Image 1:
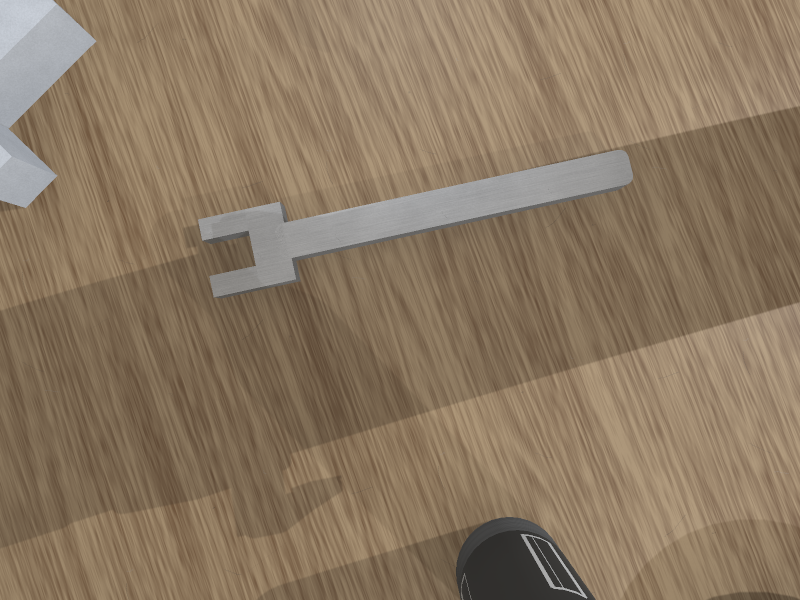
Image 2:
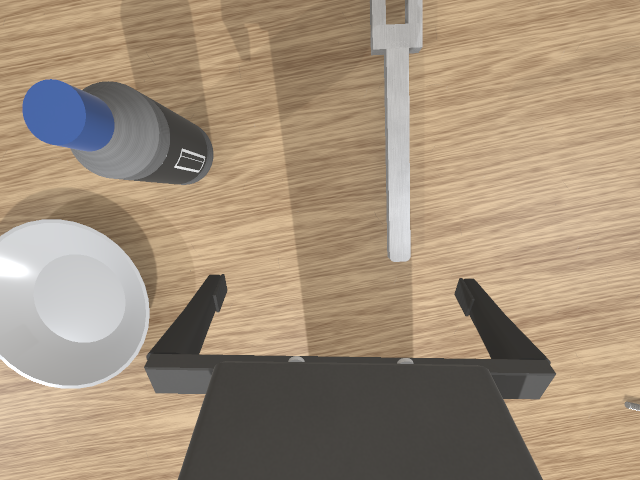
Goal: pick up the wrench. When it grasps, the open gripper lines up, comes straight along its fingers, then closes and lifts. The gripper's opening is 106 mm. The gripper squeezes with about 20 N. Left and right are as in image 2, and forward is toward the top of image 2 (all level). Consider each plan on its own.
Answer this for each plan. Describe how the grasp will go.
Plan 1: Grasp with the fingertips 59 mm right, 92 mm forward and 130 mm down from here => It's held firmly, and lifts cleanly.
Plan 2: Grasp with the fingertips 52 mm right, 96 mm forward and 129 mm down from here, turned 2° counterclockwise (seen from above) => It's held firmly, and lifts cleanly.
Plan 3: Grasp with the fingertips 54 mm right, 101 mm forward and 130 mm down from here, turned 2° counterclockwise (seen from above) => It's held firmly, and lifts cleanly.
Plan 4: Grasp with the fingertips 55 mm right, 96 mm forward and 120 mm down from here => The fingers miss it, and close on air.
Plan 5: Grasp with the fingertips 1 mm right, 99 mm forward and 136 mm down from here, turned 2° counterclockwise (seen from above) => A finger hits the wrench on the way in.
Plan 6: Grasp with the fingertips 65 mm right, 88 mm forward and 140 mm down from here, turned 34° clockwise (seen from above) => A finger hits the table on the way in.
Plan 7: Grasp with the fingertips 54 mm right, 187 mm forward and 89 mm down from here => The fingers miss it, and close on air.
